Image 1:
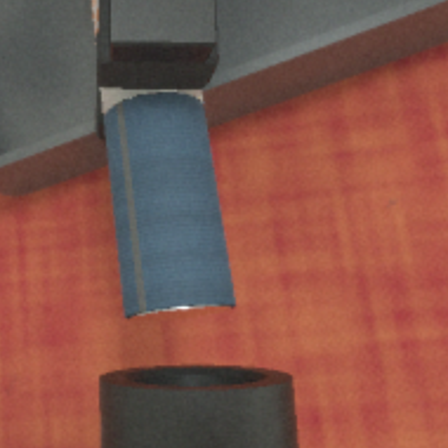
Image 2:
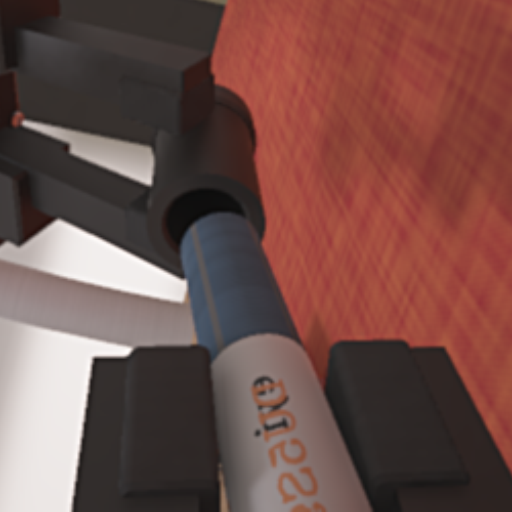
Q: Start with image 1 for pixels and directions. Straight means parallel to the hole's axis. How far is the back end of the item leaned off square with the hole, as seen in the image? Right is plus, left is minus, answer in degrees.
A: -5°
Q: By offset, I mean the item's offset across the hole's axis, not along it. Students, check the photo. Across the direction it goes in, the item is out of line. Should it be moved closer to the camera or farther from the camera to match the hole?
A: Closer
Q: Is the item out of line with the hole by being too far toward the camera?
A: No
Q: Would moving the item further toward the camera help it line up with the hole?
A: Yes
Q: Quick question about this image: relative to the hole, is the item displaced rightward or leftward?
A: It's displaced leftward.
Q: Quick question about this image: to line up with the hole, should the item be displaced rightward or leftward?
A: It should be displaced rightward.
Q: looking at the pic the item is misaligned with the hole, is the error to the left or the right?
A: to the left
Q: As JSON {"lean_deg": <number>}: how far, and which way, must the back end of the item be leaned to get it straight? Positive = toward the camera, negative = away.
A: {"lean_deg": 7}
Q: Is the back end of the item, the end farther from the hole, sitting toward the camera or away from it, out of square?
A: Away from it
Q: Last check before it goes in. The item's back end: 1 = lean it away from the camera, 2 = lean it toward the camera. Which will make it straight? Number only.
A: 2
